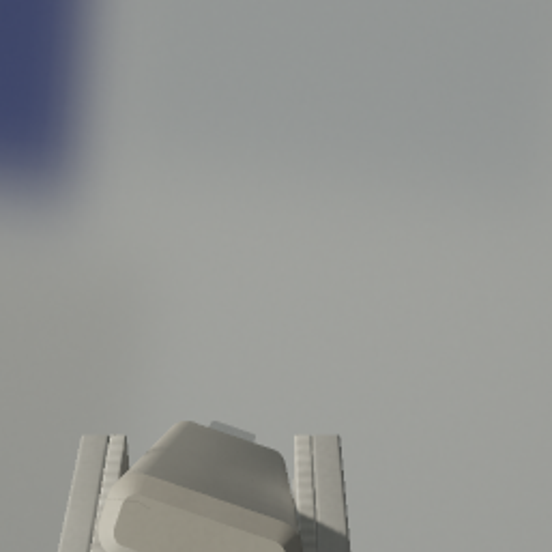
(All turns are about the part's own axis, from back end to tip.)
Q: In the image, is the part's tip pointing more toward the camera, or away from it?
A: away

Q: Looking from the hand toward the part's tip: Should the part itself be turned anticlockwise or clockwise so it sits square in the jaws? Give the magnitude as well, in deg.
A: 18 deg anticlockwise

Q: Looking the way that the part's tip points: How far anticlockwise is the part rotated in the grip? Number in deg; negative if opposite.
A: -18
